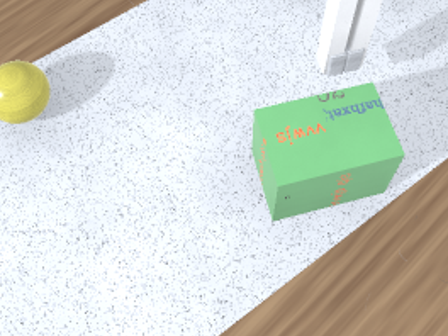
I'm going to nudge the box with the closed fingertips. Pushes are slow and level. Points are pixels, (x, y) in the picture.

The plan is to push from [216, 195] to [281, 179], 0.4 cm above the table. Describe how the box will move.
It slides along with almost no turn.
